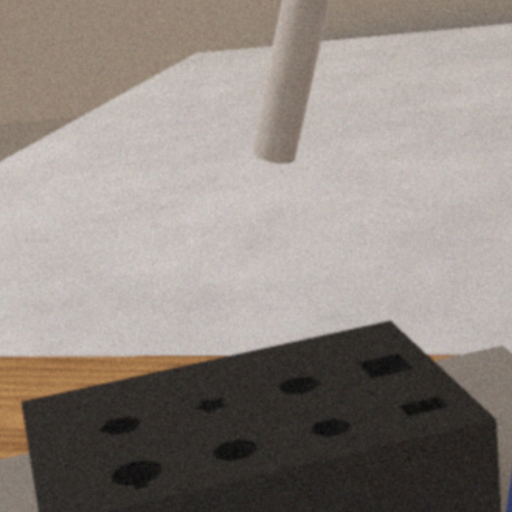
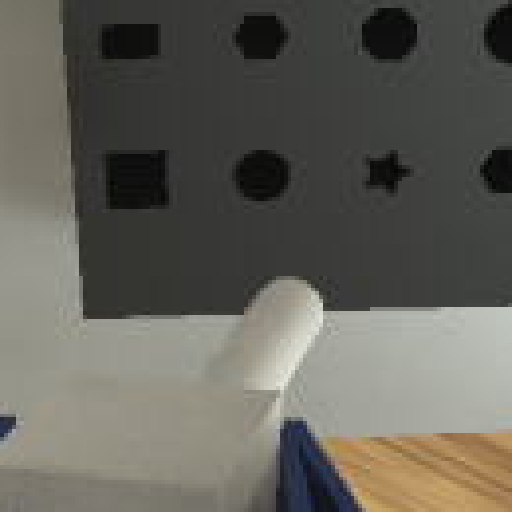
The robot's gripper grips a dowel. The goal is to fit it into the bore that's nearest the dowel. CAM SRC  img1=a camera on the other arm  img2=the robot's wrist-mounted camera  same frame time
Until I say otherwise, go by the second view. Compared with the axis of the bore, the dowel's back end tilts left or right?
Left
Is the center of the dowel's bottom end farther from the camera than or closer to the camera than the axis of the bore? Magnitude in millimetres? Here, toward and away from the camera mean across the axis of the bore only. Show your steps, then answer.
The second view: tip at (289, 310), bore at (262, 175)
The first view: tip at (273, 155), bore at (299, 385)
Let g be the gap along the axis, d the offset away from the second view's camera, and s the offset to the right in the second view
s ≈ 0.6 mm
In the second view it looks 18.8 mm out along the axis: 0.4 g + 0.92 d = 18.8
In the first view it looks 49.7 mm out along the axis: 0.91 g + 0.38 d - 0.15 s = 49.7
Solving: g = 56.4 mm, d = -4.1 mm
=> Closer, 4.1 mm
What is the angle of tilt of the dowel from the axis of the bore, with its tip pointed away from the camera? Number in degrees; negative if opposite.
13
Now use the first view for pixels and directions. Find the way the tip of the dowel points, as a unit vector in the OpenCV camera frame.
[-0.18, 0.84, 0.52]
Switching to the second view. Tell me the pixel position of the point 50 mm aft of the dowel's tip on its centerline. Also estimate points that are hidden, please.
(193, 453)
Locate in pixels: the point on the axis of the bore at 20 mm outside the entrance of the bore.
(270, 224)
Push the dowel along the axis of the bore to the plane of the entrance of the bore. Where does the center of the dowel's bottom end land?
(262, 154)
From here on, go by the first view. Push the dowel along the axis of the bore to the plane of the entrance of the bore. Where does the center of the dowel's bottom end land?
(303, 391)
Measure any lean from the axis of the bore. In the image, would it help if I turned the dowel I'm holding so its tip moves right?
Yes
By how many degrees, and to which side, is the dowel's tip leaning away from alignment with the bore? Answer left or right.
18 degrees, left
